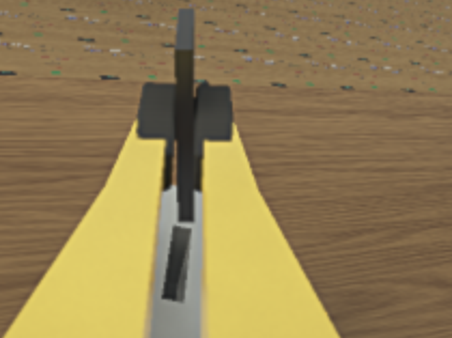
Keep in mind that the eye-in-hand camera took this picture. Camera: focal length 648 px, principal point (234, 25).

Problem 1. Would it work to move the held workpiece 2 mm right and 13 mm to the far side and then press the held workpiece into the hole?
Not yet. That move goes the wrong way. Swing the held workpiece's tail end 13° right and 4° to the far side, pivoting on its tip. Turn it 3° clockwise, as seen from its tail end. Move the held workpiece 2 mm right and 13 mm to the near side. Then slide it straight in.
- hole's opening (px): (178, 260)
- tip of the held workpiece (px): (187, 190)
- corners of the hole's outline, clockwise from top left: (173, 224), (192, 228), (184, 303), (161, 298)
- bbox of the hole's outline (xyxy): [161, 224, 192, 303]
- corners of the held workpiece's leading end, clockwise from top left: (180, 161), (195, 161), (194, 223), (177, 223)
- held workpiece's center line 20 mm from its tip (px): (186, 122)
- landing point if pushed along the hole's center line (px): (177, 228)
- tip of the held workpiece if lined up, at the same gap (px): (188, 219)
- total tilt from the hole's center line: 13°
